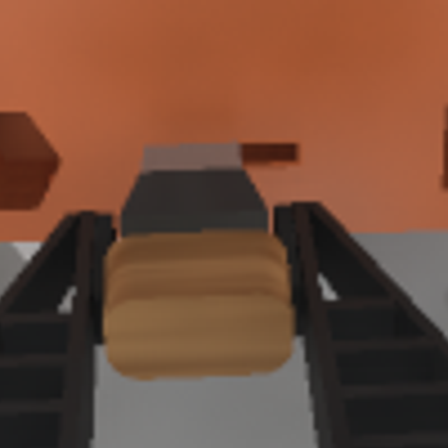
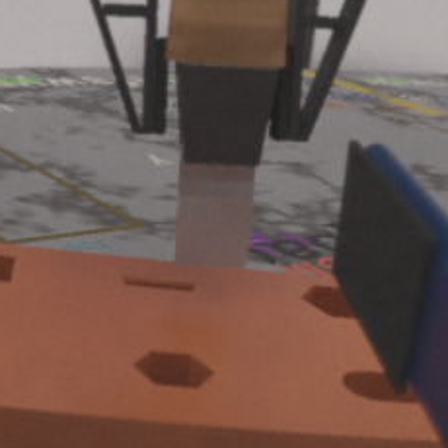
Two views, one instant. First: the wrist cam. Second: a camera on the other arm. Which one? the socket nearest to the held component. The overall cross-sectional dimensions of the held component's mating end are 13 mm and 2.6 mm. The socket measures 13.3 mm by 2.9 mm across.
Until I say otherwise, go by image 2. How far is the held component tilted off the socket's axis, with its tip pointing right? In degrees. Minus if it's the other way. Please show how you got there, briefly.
Tip at [209, 264]
30 mm back along its center line: [222, 100]
If it were straight, that would be at [234, 101]
The difference has a component of 12.4 px left
At about 5.85 px/mm, that's 12.4 / 5.85 = 2.1 mm
Its tail end leans asin(2.1 / 30) = 4° that way, so its tip points right
Answer: 4
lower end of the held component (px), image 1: [191, 152]
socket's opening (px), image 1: [250, 154]
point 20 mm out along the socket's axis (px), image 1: [248, 212]
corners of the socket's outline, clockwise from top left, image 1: [203, 146], [297, 143], [297, 162], [204, 165]
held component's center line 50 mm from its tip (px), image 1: [199, 329]
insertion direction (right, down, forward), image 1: [0.03, -0.51, 0.86]
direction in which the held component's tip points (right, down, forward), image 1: [-0.04, -0.50, 0.86]
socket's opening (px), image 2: [159, 284]
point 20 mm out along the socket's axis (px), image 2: [174, 180]
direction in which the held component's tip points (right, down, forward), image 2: [-0.03, 0.93, 0.36]
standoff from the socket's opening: 6.0 mm
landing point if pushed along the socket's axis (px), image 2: [204, 294]
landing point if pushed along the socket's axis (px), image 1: [193, 137]
